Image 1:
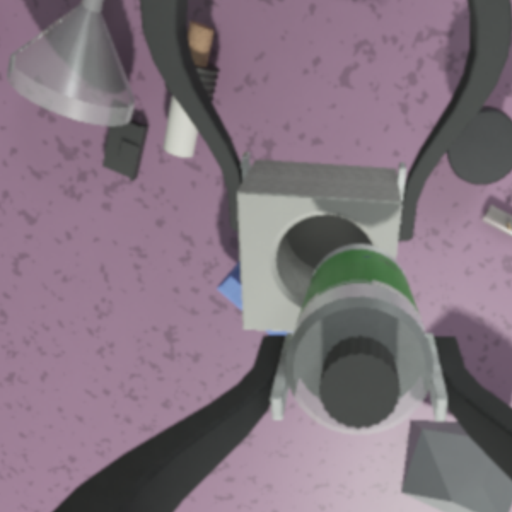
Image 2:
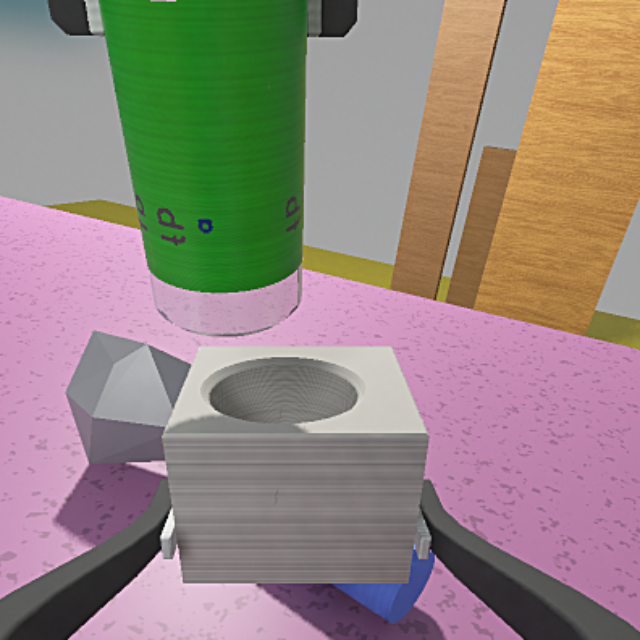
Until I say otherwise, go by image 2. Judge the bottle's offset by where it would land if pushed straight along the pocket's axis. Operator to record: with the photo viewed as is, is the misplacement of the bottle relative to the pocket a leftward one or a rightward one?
Leftward
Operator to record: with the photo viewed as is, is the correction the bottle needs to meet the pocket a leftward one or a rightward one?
Rightward
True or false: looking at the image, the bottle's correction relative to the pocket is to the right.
True
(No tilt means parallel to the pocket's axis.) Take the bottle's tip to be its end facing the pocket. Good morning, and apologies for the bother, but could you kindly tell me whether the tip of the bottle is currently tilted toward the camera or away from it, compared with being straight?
Away
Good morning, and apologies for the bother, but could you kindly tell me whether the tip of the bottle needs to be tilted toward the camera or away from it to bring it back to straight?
Toward
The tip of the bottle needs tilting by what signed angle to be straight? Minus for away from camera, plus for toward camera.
+13°
